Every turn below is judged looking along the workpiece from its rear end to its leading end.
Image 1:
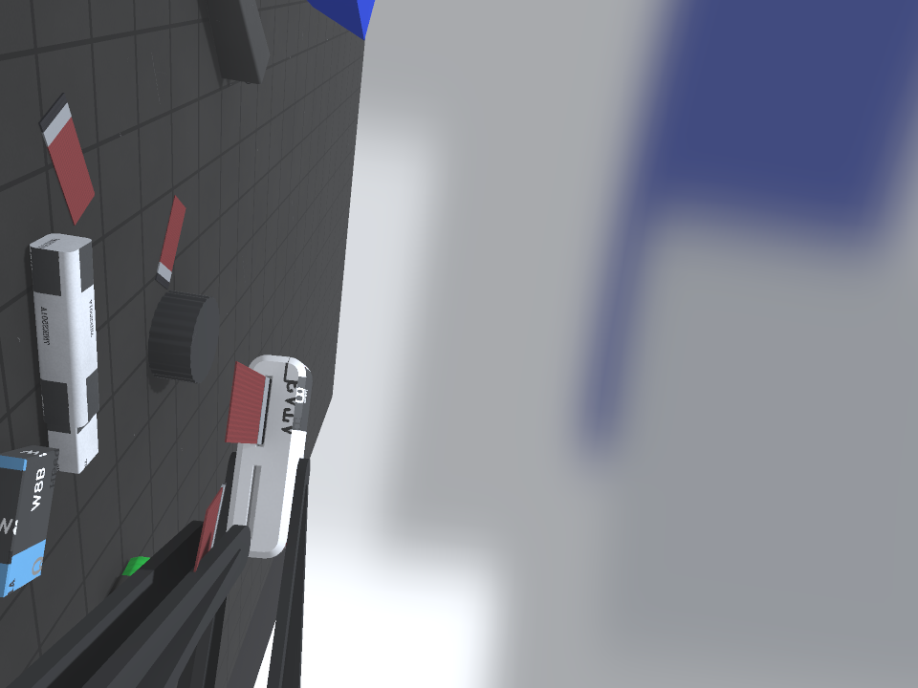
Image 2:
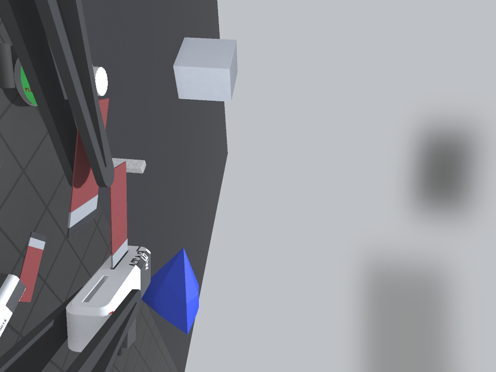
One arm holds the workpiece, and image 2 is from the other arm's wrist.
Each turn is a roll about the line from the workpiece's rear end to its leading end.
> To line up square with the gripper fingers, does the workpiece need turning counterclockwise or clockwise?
Counterclockwise
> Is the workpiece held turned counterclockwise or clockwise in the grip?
Clockwise
